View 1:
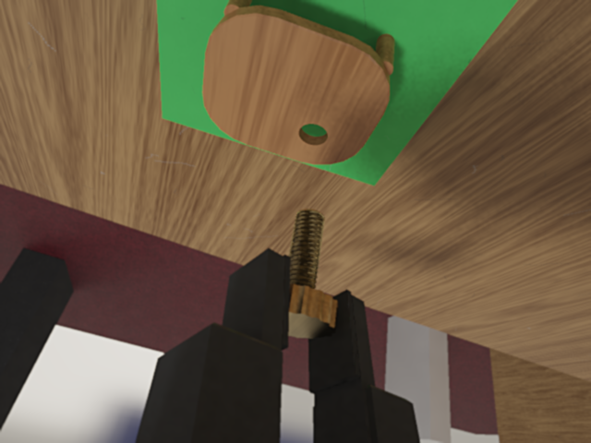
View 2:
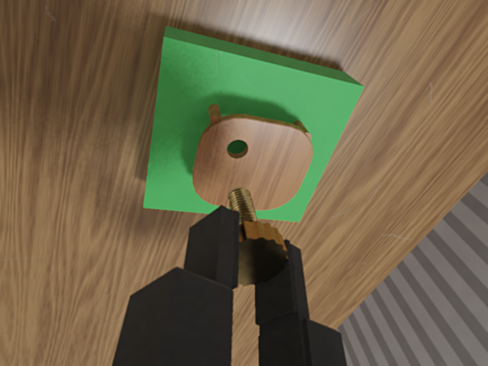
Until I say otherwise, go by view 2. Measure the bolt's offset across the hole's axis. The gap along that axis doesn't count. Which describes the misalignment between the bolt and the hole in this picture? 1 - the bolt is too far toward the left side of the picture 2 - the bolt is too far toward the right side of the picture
1
